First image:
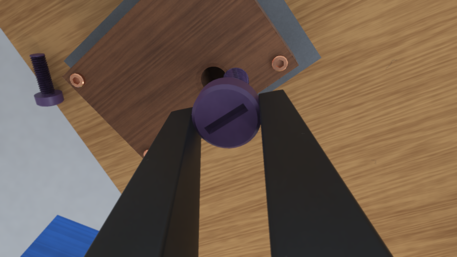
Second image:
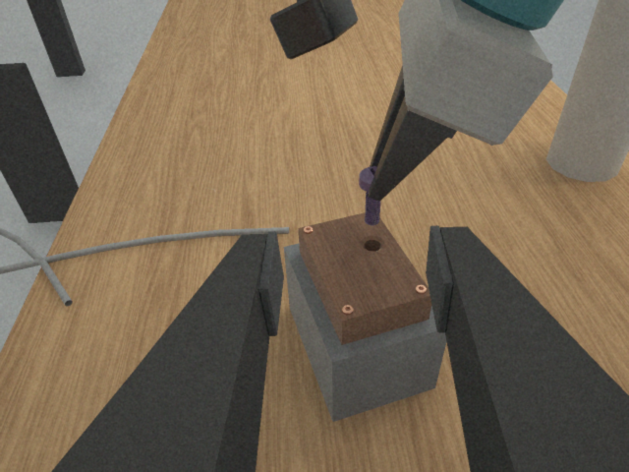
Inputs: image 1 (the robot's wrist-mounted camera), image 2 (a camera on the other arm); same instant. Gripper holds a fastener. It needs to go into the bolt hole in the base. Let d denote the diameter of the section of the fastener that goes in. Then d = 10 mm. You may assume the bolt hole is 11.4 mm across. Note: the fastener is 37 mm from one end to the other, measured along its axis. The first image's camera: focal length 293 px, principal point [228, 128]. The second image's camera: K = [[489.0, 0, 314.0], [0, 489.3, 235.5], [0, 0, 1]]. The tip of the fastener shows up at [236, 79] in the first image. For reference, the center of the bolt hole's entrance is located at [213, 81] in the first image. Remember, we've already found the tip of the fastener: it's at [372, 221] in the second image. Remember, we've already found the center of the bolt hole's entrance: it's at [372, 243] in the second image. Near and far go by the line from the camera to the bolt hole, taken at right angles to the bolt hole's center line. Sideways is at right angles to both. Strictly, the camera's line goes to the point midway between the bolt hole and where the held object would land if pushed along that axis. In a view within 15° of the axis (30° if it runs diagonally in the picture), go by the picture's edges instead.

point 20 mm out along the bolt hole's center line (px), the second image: [374, 219]
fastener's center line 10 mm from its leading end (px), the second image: [372, 209]
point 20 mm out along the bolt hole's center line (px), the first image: [205, 97]
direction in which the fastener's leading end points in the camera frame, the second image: [0.03, 0.75, 0.66]
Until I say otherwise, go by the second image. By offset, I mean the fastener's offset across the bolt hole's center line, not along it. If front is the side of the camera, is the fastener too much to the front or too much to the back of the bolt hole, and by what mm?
Too much to the back, 11 mm.
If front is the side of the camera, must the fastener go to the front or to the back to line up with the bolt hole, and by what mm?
To the front, 11 mm.
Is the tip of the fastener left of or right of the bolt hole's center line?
left
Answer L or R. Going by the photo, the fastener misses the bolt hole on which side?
L
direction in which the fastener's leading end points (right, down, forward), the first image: [0.10, -0.44, 0.89]
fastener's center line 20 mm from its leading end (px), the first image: [231, 97]
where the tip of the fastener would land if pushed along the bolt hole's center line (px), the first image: [237, 73]
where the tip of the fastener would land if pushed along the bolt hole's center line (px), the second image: [371, 232]
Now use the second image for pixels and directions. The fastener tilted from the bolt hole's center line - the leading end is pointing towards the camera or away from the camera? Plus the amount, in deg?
0 deg
